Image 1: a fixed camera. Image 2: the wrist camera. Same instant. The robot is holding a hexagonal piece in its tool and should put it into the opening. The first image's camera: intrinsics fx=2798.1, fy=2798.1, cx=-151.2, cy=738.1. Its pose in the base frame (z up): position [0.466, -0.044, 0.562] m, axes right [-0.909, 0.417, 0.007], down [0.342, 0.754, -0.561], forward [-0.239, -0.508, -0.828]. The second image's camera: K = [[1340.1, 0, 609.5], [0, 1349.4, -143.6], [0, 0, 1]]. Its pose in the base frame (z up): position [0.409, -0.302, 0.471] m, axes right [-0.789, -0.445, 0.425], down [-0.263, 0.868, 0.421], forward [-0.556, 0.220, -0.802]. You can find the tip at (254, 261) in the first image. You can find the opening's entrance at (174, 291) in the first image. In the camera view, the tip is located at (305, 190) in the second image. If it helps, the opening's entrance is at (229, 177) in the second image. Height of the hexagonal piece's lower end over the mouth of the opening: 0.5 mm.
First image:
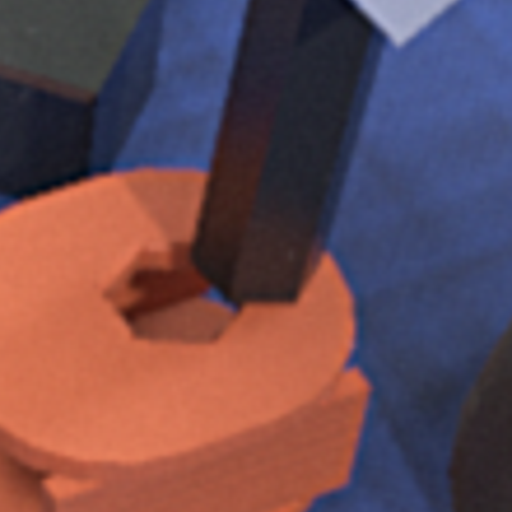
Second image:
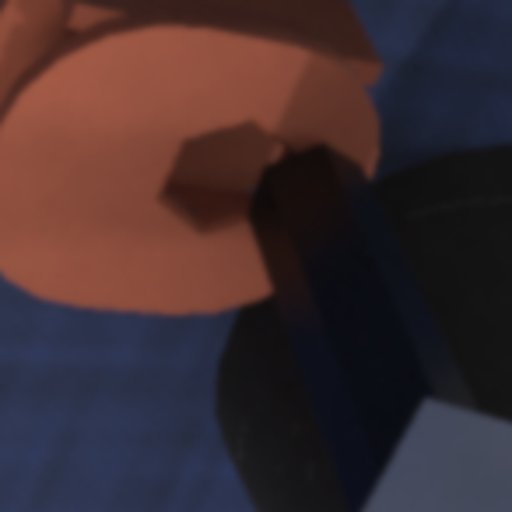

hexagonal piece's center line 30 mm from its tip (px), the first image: (309, 49)
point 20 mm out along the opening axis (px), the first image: (195, 153)
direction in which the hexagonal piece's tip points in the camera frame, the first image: [-0.06, 0.55, 0.83]
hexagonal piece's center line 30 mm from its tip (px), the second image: (383, 382)
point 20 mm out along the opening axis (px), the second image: (266, 295)
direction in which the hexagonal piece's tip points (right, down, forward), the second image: [-0.44, -0.46, 0.77]
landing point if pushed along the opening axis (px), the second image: (304, 188)
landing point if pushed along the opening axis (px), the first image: (254, 264)
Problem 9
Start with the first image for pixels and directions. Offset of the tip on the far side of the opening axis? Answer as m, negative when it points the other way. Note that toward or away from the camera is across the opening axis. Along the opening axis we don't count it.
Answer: 0.0056
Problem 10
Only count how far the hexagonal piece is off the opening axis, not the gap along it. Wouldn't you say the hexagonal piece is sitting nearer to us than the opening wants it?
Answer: No
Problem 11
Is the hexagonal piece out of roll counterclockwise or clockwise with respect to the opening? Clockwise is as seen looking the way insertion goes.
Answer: counterclockwise
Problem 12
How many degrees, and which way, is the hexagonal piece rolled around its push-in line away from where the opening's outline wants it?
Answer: 7.6° counterclockwise.
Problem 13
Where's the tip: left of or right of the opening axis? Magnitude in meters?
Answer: right, 0.0079 m
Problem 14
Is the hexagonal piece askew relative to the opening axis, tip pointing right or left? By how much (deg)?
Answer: left, 3.1 deg
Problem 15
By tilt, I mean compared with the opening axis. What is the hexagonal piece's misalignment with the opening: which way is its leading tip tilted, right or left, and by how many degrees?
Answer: Left, 3.1 degrees
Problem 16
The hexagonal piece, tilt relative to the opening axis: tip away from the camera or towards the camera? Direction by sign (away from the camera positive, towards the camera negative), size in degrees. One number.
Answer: 0.2
